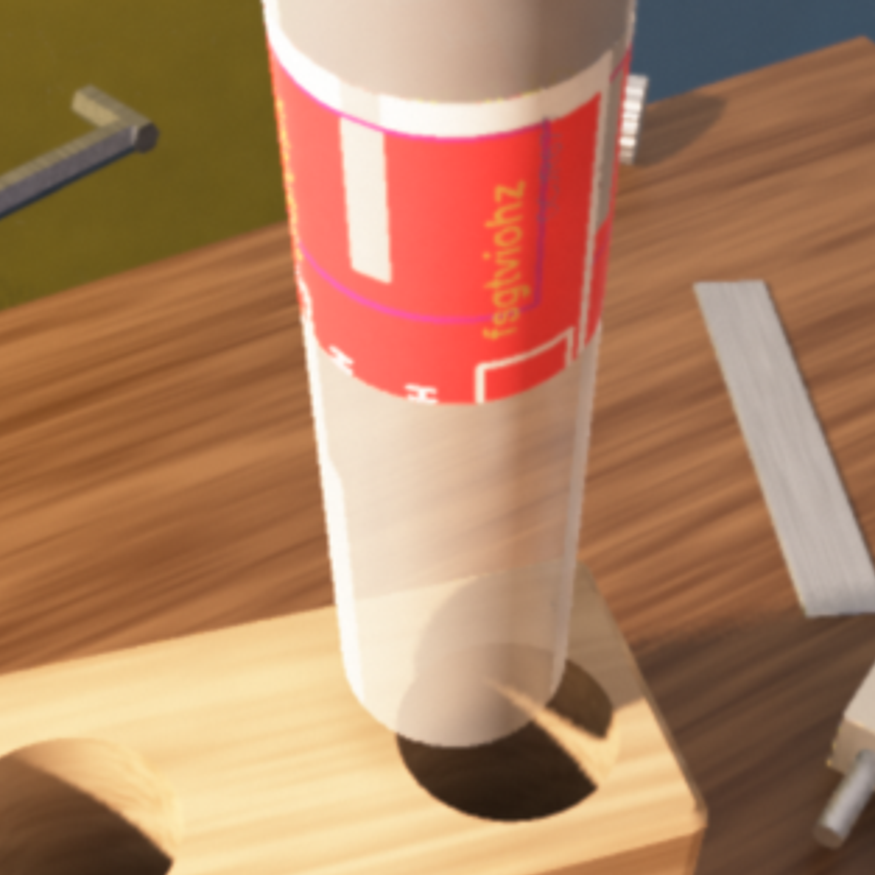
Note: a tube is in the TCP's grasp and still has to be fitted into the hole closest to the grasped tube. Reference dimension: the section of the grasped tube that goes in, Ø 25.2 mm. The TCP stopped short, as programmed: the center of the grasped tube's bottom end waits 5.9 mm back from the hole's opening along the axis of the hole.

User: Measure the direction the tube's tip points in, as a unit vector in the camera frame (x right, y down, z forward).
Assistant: [-0.04, 0.54, 0.84]
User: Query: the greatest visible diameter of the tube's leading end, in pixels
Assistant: 198 px
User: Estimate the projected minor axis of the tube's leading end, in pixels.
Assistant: 171 px
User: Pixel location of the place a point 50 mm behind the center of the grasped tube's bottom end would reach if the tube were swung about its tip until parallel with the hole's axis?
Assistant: [473, 302]
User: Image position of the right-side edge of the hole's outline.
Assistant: [619, 736]
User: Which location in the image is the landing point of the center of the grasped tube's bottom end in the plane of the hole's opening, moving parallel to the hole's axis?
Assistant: [453, 683]
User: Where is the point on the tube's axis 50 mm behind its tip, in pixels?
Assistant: [453, 367]
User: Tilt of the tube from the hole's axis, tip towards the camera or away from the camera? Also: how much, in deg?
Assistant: Away, 9.7°
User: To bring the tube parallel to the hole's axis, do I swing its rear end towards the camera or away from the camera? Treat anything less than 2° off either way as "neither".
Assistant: Away
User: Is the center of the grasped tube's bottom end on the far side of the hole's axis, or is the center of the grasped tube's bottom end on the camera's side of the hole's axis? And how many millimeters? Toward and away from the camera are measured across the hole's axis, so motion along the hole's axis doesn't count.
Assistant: Far side, 6 mm
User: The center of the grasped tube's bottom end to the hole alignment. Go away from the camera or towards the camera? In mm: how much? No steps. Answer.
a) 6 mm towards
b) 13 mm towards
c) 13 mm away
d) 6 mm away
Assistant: a
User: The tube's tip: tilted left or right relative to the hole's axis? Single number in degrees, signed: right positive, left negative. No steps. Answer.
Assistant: 1.4
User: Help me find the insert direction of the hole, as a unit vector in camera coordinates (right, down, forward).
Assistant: [-0.07, 0.67, 0.74]
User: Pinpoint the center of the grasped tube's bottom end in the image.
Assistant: [455, 651]
